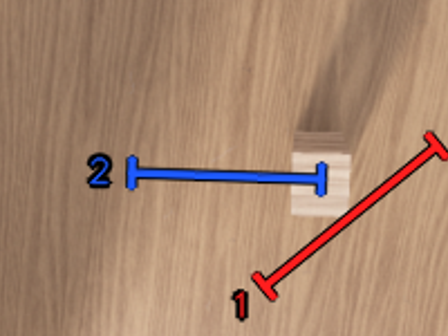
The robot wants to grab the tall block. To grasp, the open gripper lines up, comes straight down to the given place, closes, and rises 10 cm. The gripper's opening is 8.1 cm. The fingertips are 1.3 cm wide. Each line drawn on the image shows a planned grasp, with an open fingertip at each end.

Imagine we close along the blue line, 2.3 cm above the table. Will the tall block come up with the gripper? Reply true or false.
false
